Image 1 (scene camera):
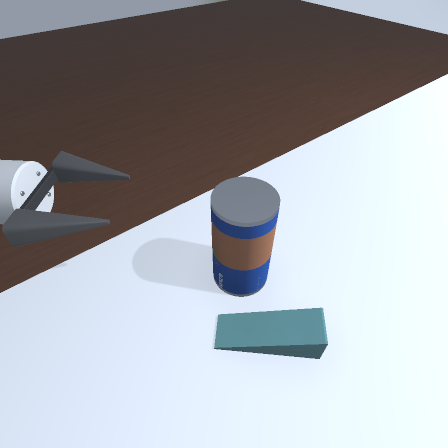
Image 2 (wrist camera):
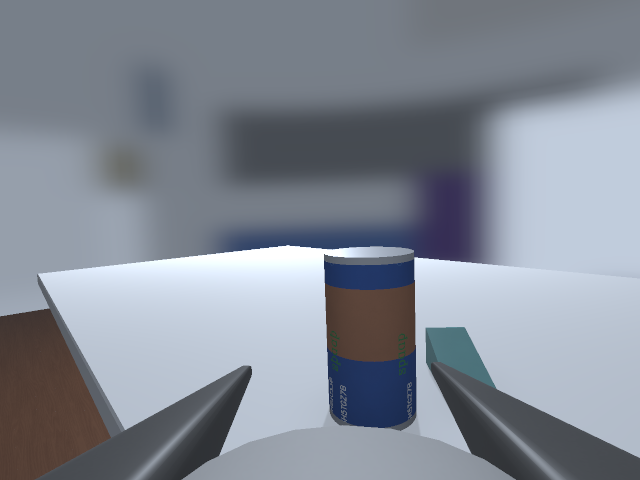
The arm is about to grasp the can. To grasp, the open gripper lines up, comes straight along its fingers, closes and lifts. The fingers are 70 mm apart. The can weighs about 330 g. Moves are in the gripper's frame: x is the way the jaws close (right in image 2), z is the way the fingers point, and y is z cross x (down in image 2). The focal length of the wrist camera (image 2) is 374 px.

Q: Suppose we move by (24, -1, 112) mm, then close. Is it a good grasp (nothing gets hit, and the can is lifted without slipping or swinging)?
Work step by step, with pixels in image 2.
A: Open fingertips: (322, 297) and (424, 294)
Their height above the table: 94 mm
Way in: clear.
The fingers overlap it by 10 mm from their tips.
They meet a corner or a slope.
That's too steep for friction to hold.
Answer: No

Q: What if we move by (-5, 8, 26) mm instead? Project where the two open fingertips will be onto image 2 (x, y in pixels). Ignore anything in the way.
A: (254, 362) and (406, 359)

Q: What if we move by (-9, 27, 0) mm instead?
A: (233, 435) and (409, 433)
